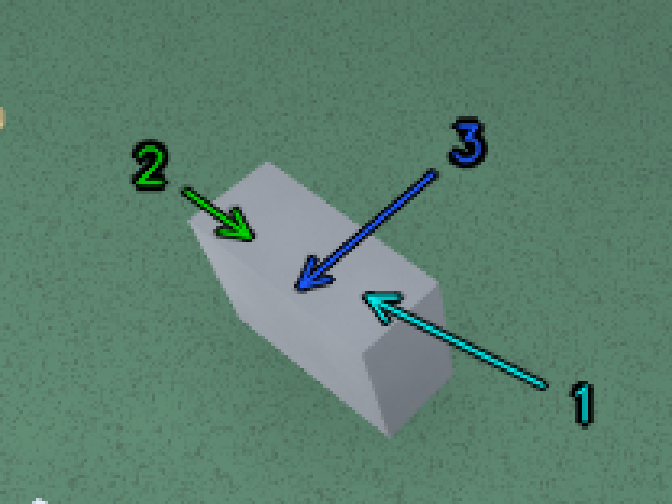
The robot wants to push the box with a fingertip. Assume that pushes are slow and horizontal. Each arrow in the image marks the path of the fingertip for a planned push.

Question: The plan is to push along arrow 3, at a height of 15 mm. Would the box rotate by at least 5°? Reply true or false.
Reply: true
